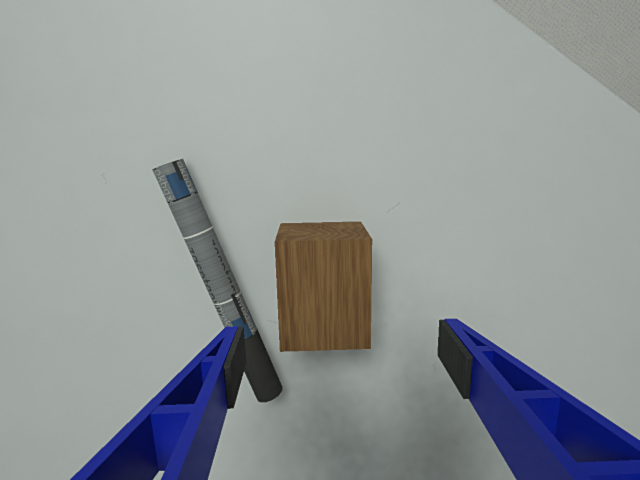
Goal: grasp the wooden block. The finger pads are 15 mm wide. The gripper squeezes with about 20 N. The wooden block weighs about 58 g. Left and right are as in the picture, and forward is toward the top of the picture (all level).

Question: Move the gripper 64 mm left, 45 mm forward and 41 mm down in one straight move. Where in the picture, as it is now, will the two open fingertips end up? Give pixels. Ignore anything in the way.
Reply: [103, 202] and [267, 197]

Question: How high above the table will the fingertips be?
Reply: 42 mm

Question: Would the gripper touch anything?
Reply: No.

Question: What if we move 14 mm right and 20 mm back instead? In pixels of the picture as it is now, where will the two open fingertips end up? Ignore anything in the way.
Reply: [285, 392] and [470, 385]

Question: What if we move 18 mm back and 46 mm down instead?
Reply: [261, 331] and [405, 326]

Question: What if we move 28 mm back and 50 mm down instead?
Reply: [262, 346] and [402, 340]
